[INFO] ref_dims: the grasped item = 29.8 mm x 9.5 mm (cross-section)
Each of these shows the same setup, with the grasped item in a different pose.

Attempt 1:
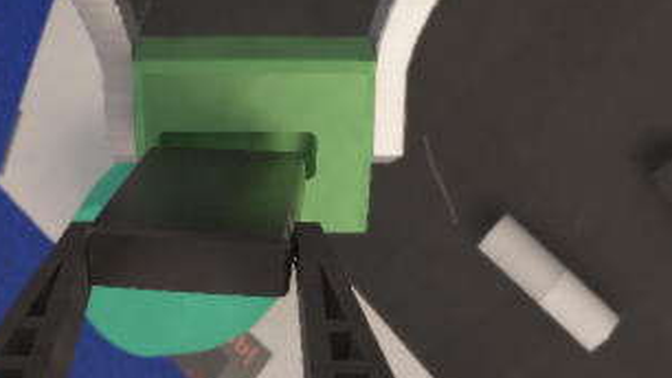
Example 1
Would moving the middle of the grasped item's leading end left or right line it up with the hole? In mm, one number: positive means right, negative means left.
1.9

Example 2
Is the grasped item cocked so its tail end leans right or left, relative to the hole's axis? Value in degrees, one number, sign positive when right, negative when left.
-7

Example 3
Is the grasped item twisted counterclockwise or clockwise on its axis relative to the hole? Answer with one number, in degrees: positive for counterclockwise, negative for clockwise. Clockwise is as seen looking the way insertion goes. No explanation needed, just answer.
0

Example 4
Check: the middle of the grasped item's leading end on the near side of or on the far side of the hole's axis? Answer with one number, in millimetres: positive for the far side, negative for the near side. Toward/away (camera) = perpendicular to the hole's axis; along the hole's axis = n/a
1.4

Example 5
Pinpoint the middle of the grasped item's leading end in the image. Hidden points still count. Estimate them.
(225, 172)

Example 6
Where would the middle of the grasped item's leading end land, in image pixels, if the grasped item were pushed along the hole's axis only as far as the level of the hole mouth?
(225, 163)

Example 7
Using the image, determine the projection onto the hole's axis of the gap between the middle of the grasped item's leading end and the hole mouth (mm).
4.0

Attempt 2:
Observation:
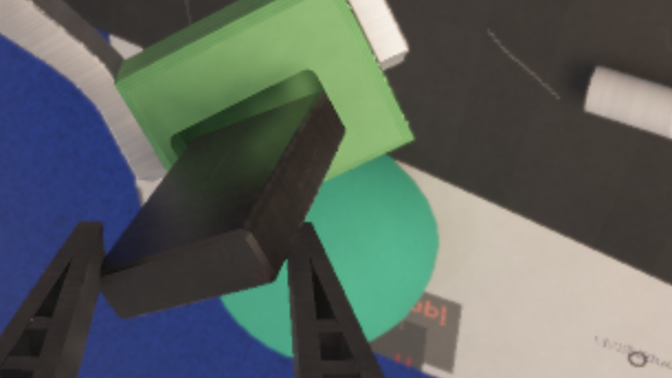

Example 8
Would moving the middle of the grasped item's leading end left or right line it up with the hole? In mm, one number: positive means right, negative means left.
-2.9

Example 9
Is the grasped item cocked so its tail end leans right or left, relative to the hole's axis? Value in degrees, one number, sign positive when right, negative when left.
-19

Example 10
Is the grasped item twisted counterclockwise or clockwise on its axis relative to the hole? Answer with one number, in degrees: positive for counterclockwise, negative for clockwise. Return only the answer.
2

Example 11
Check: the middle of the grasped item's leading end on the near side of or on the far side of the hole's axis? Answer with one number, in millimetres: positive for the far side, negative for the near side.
0.1

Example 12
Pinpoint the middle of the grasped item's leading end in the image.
(266, 136)

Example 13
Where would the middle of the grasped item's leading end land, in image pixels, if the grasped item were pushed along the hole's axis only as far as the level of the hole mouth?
(266, 125)

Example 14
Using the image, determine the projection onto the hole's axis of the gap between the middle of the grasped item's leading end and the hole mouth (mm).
5.1

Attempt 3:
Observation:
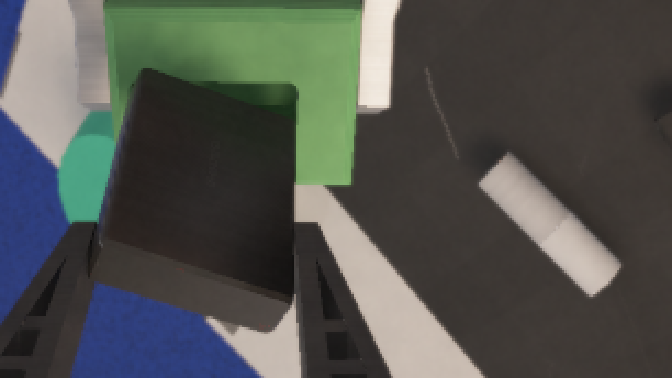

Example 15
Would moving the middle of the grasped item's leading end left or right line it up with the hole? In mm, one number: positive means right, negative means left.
0.0

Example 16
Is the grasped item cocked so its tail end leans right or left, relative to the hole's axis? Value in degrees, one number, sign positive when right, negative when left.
0

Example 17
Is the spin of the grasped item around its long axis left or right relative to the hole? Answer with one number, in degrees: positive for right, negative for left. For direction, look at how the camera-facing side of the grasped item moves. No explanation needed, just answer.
23

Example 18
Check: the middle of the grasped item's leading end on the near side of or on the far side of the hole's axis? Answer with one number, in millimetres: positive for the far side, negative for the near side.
-0.3

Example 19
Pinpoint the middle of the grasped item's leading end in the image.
(212, 110)

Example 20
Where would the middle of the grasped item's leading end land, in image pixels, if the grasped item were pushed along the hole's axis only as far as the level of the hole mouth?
(213, 105)

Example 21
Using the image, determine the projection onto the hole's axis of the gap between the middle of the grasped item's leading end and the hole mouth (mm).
1.9

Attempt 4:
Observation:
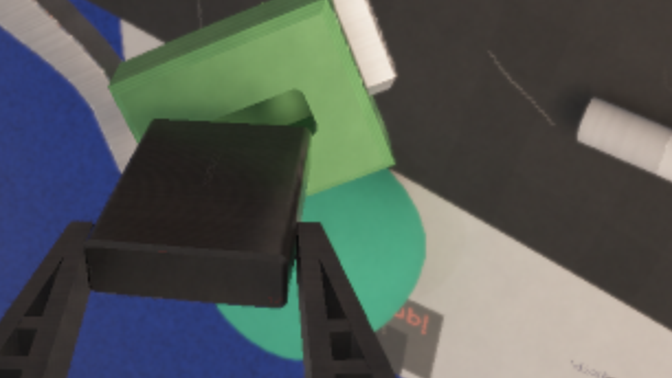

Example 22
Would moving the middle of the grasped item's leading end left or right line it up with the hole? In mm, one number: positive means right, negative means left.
1.0

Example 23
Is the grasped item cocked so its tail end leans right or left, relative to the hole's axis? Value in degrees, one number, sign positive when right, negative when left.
-5

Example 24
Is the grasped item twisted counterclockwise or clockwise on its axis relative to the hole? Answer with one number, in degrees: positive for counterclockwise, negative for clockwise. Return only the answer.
-24

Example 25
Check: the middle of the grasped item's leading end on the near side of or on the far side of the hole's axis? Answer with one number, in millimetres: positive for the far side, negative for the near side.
-1.8

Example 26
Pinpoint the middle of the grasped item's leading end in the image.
(230, 144)

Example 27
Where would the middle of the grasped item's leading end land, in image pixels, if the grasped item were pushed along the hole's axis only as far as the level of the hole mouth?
(232, 128)

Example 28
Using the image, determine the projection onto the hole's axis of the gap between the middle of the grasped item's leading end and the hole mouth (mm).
7.1

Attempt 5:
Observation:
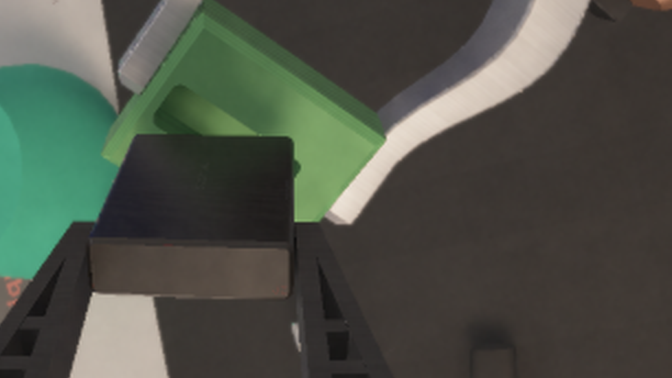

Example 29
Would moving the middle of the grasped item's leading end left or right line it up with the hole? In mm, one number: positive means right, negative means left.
2.5

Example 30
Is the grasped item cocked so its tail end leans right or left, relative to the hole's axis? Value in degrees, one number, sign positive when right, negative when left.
-3

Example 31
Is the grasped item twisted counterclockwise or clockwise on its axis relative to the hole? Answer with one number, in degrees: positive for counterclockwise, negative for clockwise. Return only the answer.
36

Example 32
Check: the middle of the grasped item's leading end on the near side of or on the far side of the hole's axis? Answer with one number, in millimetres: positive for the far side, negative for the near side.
-1.7

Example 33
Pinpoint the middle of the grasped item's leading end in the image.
(212, 157)

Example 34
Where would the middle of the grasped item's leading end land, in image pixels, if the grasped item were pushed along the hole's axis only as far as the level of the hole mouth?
(215, 134)

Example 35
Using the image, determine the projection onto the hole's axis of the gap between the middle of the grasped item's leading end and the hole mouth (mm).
10.9

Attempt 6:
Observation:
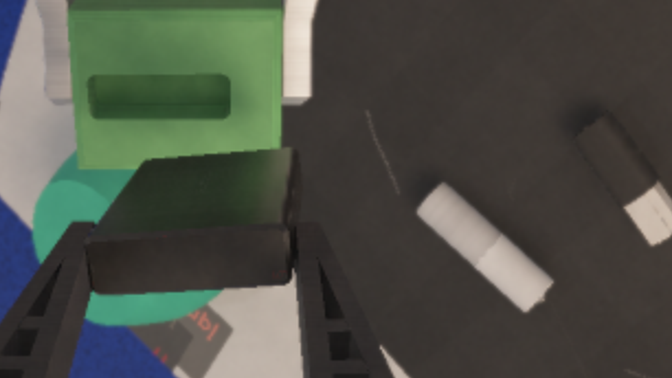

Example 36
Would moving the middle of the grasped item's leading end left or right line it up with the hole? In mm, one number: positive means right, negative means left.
-14.9

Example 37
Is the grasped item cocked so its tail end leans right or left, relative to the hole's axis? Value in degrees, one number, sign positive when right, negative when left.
-7

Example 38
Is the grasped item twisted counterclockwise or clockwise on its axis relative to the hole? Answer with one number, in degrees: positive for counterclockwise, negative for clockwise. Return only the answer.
7

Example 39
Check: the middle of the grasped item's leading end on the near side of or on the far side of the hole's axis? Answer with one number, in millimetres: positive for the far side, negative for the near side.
3.3

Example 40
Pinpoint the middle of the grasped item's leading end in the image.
(221, 176)

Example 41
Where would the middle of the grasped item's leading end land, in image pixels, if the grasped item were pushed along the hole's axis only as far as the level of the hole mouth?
(225, 122)

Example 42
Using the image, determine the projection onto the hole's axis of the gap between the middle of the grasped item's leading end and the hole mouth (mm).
27.0
